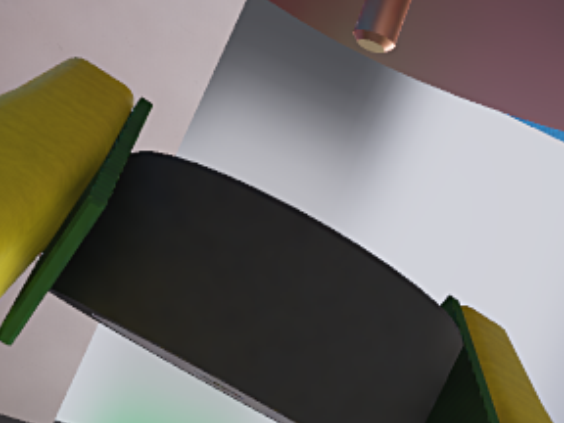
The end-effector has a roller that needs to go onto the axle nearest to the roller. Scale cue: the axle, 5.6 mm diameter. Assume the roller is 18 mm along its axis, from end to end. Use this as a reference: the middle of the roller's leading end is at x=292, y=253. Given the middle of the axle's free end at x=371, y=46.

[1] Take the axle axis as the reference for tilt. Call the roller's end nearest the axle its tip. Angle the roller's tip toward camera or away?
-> toward
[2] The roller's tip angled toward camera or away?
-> away
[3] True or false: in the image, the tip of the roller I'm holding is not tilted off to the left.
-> True
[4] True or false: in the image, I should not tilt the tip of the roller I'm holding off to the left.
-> False
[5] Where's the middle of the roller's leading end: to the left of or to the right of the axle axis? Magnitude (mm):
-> 0.3 mm left
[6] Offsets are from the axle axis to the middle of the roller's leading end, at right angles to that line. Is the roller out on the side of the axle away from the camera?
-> No
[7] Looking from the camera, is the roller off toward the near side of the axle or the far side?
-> Near side
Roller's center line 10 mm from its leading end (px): x=252, y=326
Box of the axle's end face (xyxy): [357, 39, 385, 53]
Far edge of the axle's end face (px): x=369, y=50
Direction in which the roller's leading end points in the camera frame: [0.47, -0.85, 0.25]
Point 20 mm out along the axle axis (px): x=318, y=191
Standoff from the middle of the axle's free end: 28.5 mm
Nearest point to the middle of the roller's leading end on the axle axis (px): x=294, y=255
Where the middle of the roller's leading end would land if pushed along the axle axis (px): x=370, y=40
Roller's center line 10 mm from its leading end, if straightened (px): x=264, y=332
